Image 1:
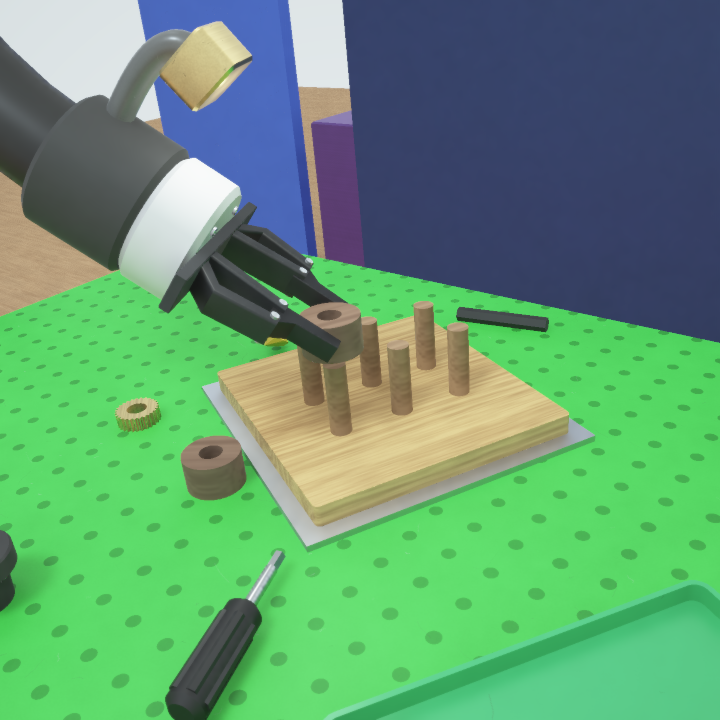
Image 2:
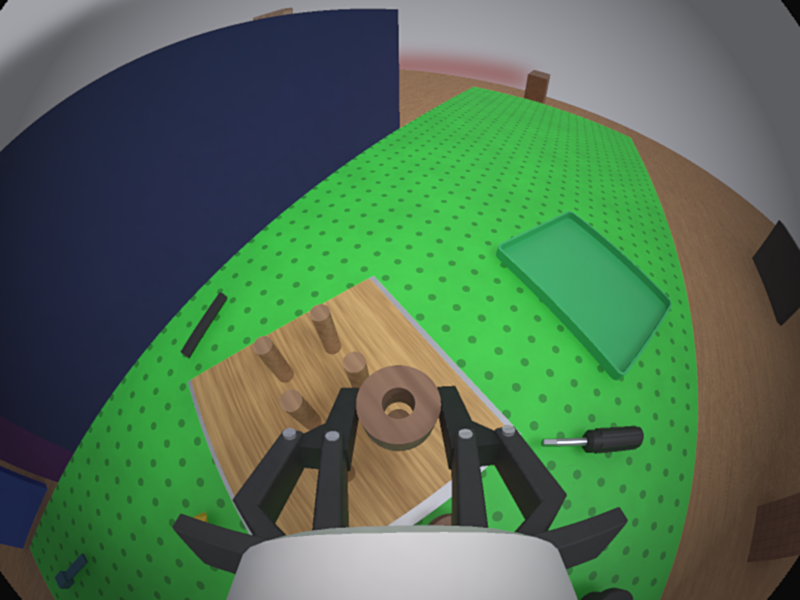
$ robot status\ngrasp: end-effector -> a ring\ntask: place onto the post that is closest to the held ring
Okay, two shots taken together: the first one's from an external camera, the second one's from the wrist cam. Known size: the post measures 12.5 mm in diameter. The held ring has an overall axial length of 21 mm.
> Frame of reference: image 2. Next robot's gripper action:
It's lined up and straight, so push it straight on.
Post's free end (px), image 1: x=334, y=363
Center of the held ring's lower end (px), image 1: x=333, y=349
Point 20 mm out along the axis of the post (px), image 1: x=330, y=330
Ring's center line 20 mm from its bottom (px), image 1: x=329, y=316
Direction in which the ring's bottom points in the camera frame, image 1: [0.08, 0.88, 0.46]
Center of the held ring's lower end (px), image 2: x=398, y=416
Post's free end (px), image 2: x=398, y=421
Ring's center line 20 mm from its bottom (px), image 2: x=398, y=403
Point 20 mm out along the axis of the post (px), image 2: x=398, y=409
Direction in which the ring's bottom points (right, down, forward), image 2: [0.02, 0.62, 0.78]
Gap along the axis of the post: 9 mm
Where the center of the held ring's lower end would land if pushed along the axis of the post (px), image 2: x=398, y=420
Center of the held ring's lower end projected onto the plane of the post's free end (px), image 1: x=334, y=363
